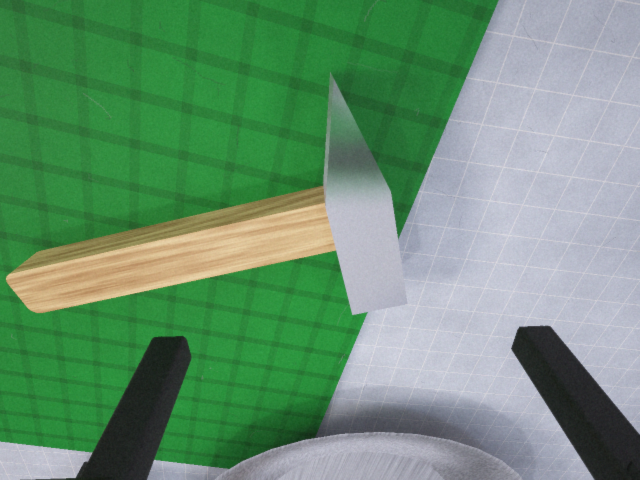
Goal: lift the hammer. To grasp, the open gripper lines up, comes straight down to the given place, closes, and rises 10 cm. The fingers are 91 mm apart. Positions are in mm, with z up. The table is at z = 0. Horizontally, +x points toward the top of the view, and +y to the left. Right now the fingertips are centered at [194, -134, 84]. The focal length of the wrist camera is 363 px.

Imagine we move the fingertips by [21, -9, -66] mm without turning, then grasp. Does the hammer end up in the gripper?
Yes.

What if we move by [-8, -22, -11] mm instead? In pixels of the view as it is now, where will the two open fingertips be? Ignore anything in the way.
[273, 335] and [553, 327]

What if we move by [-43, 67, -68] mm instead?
[110, 308] and [292, 303]

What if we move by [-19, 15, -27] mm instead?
[180, 328] and [423, 321]

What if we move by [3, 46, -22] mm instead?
[67, 288] and [343, 281]

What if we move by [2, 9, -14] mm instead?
[174, 305] and [464, 297]

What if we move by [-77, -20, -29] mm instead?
[281, 417] and [479, 410]

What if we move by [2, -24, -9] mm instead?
[279, 314] and [576, 305]
